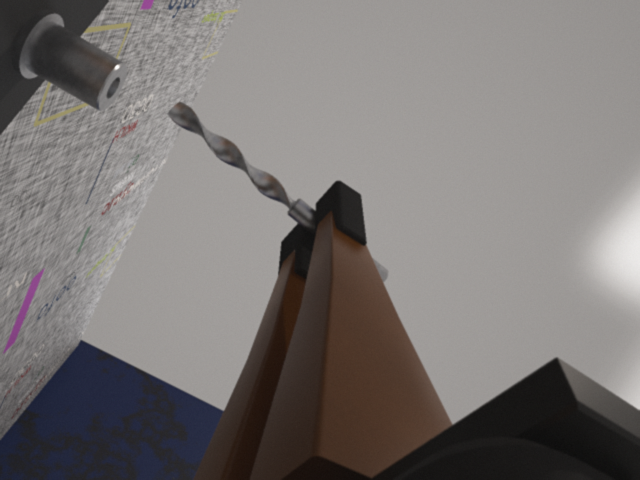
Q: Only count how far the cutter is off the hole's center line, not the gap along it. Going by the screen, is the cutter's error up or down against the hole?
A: The error is up on the screen.

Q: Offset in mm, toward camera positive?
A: -1.5 mm

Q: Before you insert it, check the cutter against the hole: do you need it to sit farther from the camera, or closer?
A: Closer

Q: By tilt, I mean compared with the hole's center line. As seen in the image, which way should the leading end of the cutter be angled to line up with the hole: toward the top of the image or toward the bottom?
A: bottom

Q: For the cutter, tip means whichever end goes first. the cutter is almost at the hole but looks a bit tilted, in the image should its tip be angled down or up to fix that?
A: its tip should be angled down.
